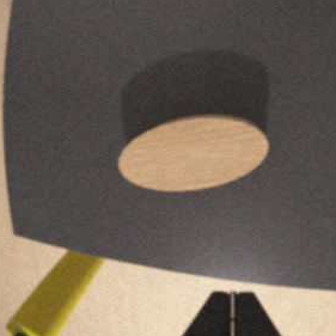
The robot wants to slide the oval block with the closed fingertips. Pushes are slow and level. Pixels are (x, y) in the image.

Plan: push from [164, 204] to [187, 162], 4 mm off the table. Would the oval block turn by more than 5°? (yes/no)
no
